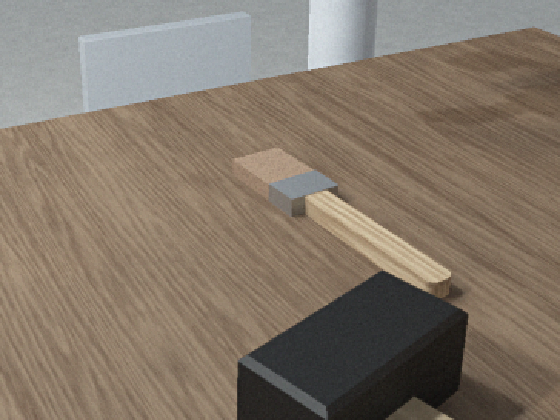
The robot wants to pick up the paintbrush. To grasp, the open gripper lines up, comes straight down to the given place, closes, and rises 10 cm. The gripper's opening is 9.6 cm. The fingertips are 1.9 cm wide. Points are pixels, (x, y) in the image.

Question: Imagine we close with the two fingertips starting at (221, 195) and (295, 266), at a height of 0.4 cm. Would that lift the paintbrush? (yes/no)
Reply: no
